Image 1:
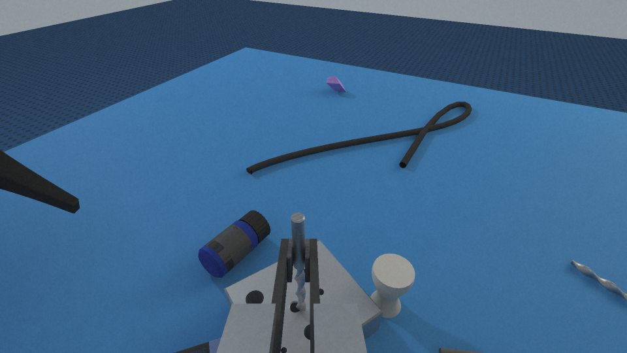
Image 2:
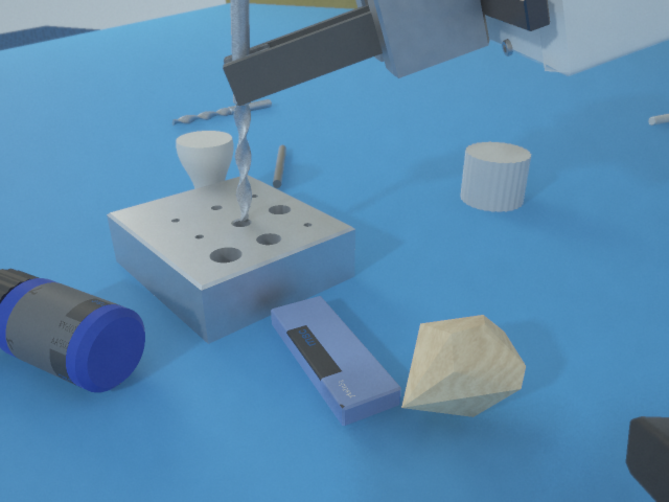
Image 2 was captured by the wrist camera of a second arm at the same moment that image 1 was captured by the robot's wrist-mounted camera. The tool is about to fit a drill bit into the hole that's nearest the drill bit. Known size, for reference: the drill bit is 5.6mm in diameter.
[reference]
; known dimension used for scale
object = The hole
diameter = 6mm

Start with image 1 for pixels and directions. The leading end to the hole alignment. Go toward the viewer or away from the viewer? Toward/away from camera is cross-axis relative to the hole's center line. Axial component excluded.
Away
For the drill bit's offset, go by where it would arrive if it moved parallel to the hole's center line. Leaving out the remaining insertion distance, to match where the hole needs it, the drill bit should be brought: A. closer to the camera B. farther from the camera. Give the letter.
B
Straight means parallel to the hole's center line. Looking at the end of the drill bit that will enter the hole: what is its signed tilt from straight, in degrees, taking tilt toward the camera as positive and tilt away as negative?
-3.1°
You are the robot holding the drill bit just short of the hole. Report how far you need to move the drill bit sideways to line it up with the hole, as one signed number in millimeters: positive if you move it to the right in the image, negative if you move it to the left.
-3 mm
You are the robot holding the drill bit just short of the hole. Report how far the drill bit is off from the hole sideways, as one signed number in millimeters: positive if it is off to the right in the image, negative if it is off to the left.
+3 mm
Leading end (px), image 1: (300, 308)
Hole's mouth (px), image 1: (295, 306)
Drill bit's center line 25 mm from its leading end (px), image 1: (300, 283)
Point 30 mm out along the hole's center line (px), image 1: (293, 273)
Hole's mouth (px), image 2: (241, 222)
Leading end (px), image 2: (244, 218)
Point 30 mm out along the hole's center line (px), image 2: (234, 140)
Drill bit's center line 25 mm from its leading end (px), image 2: (243, 151)
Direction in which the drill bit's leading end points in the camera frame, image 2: [-0.07, 0.87, 0.48]
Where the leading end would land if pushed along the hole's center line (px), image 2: (244, 218)
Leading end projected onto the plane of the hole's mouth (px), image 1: (300, 308)
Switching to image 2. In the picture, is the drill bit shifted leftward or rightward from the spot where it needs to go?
It's shifted rightward.
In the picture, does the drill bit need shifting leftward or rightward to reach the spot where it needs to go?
It needs shifting leftward.
